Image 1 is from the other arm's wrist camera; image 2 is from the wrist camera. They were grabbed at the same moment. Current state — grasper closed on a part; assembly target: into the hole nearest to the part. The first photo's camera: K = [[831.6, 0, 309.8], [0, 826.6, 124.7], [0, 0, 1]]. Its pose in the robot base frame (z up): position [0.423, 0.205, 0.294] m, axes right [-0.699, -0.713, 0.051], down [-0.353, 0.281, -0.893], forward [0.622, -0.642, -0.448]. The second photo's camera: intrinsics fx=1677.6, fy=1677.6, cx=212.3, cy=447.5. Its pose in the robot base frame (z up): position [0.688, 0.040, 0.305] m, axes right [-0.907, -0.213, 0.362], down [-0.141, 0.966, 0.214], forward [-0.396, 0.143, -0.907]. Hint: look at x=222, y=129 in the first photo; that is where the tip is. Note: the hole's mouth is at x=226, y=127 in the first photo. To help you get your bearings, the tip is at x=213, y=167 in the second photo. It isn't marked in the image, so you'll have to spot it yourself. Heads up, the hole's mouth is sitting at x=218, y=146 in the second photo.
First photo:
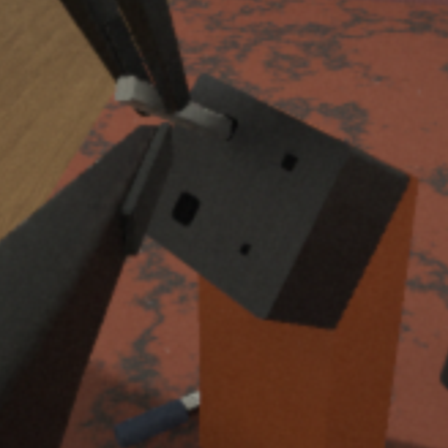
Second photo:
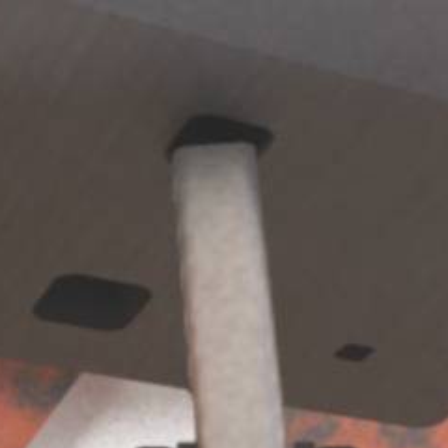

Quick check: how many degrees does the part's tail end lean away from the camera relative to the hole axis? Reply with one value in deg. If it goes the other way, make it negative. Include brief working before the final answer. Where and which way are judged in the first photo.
If it were straight, the part would be seen about 44° from end-on
It's seen about 41° from end-on
Its tail end leans 44 - 41 = 3° closer to the camera, so its tip points farther from the camera
Final answer: -3

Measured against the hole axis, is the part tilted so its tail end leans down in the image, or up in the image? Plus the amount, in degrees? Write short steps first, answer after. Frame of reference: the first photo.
Tip at x=222, y=129
30 mm back along its center line: x=167, y=106
If it were straight, that would be at x=164, y=104
The difference has a component of 0.6 px down in the image
At about 3.03 px/mm, that's 0.6 / 3.03 = 0.2 mm
Its tail end leans asin(0.2 / 30) = 0° that way
Final answer: 0°

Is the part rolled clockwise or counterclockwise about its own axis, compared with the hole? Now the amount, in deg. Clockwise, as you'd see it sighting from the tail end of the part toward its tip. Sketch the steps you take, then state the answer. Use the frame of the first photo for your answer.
Across its tip, its midline runs from x=221, y=139 to x=223, y=118
Matched to the hole, that would run from x=217, y=138 to x=227, y=119
So it's rolled about 25° counterclockwise
Final answer: 25° counterclockwise
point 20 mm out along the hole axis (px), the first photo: x=189, y=111
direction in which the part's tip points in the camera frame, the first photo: [0.52, 0.26, 0.82]
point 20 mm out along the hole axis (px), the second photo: x=225, y=337
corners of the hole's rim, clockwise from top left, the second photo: x=196, y=113, x=276, y=132, x=238, y=177, x=161, y=159
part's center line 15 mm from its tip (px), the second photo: x=227, y=310
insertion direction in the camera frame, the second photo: [-0.03, -0.92, 0.40]
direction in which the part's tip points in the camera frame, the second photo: [-0.08, -0.92, 0.37]
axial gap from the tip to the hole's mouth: 1.6 mm
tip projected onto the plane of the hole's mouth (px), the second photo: x=213, y=152
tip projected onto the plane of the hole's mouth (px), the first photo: x=225, y=130
